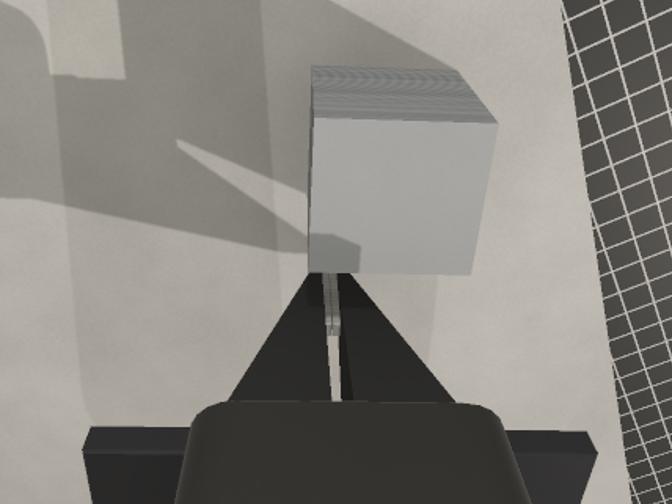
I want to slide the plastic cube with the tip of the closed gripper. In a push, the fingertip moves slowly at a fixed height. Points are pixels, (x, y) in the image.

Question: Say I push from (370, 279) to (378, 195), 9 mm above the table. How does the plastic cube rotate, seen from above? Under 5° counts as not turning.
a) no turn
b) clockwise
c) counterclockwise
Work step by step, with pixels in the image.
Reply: In the image, it goes mostly up.
The center of mass is at (387, 164). Projected to the push's height, it's at (382, 148).
The push's line passes through the center of mass.
Pushing up, through the center of mass, slides it with almost no turn.
Answer: a
